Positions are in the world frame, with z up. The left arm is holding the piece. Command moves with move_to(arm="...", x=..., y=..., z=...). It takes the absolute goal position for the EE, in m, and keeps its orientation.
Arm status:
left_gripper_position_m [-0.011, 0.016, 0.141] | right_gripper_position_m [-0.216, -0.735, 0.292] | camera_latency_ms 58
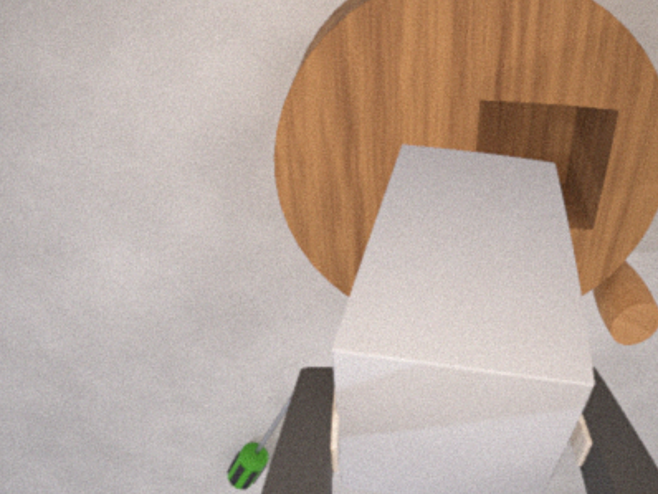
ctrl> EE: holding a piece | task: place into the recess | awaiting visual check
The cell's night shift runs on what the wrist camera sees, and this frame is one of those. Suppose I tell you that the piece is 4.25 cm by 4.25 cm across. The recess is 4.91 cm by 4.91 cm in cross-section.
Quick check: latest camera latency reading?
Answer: 58 ms
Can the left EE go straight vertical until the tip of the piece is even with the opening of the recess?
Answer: move_to(arm="left", x=-0.011, y=0.016, z=0.109)
